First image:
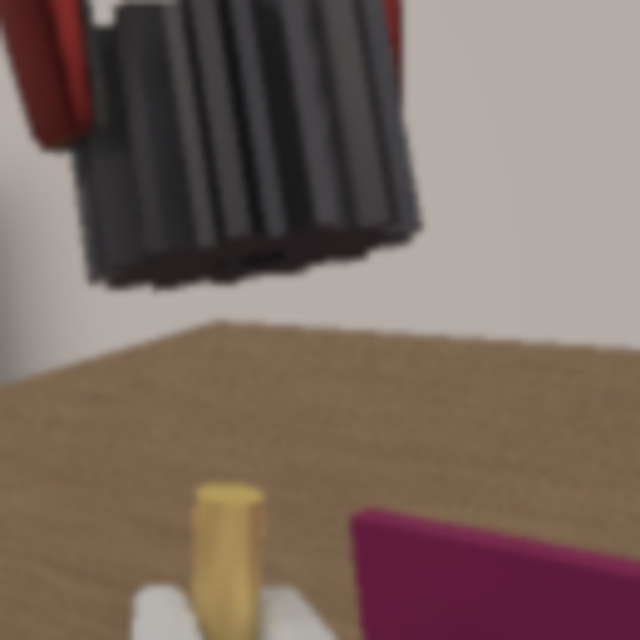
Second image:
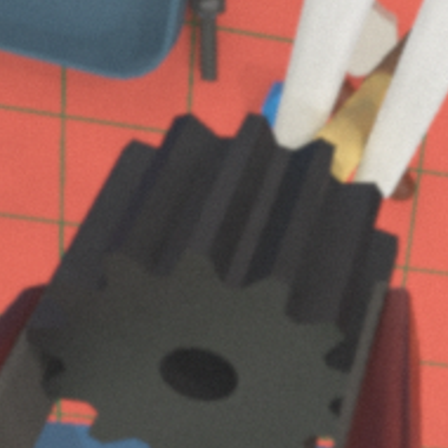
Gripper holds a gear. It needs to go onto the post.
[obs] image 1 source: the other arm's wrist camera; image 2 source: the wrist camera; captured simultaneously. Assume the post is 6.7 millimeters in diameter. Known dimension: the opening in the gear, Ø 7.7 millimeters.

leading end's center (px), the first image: [251, 260]
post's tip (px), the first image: [229, 493]
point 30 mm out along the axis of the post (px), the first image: [241, 197]
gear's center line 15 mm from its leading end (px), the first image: [229, 114]
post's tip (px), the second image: [317, 173]
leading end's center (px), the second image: [255, 230]
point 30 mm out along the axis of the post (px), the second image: [252, 250]
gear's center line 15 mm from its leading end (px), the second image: [221, 317]
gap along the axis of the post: 23.8 mm
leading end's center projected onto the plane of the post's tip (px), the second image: [306, 172]
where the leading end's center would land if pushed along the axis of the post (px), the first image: [242, 492]
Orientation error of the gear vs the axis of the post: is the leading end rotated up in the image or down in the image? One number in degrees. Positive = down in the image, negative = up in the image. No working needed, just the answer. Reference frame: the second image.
-18.8
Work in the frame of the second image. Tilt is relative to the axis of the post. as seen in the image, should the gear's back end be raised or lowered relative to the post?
it should be raised.
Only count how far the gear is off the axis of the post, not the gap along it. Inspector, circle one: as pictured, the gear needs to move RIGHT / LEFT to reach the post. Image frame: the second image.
Right
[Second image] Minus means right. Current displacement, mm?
1.4 mm
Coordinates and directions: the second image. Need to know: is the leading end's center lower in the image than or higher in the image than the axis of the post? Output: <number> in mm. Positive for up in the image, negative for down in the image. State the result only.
+0.2
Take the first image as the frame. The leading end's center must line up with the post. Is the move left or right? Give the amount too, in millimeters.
1.2 mm left
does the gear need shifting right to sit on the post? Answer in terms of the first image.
no
